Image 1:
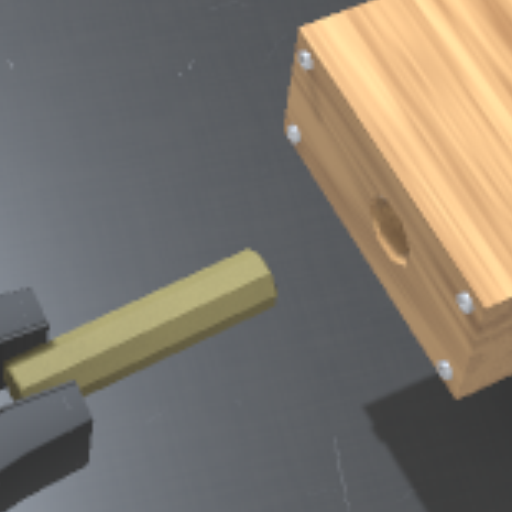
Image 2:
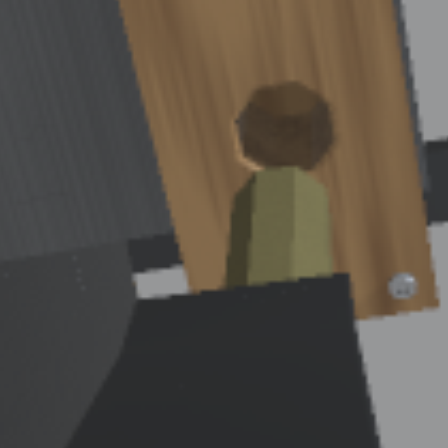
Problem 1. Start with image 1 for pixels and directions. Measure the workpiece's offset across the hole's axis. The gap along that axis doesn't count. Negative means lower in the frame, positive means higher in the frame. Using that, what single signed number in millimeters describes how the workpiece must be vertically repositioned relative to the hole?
-1.3 mm
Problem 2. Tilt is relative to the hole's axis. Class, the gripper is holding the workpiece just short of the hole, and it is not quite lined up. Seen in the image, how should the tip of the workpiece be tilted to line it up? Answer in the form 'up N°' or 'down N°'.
down 2°
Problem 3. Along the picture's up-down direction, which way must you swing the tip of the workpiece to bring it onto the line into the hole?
Downward
